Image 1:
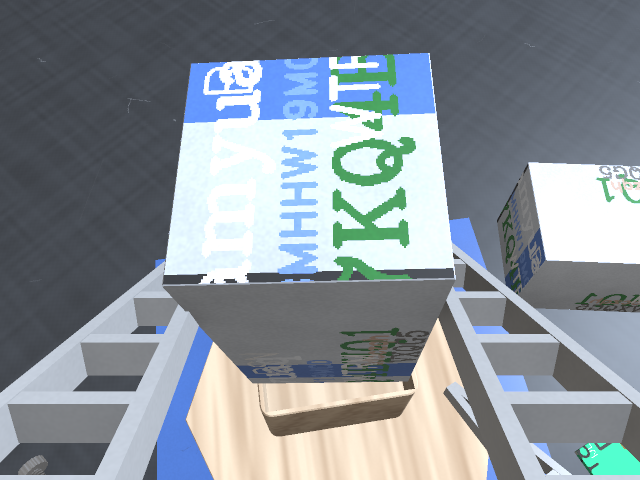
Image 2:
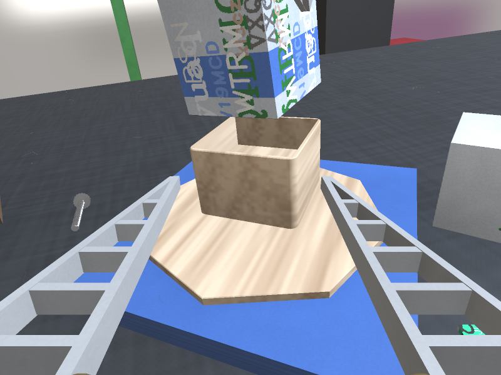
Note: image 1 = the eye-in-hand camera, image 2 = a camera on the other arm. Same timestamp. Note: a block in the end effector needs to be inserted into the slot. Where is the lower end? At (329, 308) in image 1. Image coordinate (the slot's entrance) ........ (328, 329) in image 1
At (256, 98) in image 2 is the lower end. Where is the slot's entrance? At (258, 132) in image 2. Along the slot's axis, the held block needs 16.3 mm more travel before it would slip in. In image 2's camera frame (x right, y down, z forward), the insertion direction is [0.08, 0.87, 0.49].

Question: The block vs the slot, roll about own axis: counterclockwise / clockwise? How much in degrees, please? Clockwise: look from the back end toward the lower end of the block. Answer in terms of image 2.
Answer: clockwise, 8.9°

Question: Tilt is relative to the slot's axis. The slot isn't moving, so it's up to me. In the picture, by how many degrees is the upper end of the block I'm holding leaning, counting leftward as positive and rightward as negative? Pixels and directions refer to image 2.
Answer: 5.2°

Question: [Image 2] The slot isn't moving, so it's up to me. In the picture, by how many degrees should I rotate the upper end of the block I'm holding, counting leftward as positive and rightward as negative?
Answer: -5.2°

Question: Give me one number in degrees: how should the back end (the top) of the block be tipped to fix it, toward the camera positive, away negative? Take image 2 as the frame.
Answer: -1.9°

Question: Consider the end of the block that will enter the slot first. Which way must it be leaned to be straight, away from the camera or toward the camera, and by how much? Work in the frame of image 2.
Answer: Toward the camera, 1.9°

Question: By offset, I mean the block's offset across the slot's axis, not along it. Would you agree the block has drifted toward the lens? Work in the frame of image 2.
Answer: No

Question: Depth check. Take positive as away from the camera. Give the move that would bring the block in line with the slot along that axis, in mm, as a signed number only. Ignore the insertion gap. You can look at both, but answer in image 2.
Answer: -1

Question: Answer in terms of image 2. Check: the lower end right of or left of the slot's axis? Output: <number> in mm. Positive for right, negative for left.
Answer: 0
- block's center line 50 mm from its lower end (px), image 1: (319, 238)
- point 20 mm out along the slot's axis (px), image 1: (329, 305)
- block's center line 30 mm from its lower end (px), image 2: (244, 27)
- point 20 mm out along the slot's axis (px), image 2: (255, 90)
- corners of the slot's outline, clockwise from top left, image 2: (191, 148), (234, 115), (318, 119), (292, 157)
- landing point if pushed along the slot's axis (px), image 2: (259, 132)
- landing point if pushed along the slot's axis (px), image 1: (328, 327)

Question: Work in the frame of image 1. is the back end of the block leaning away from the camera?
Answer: no
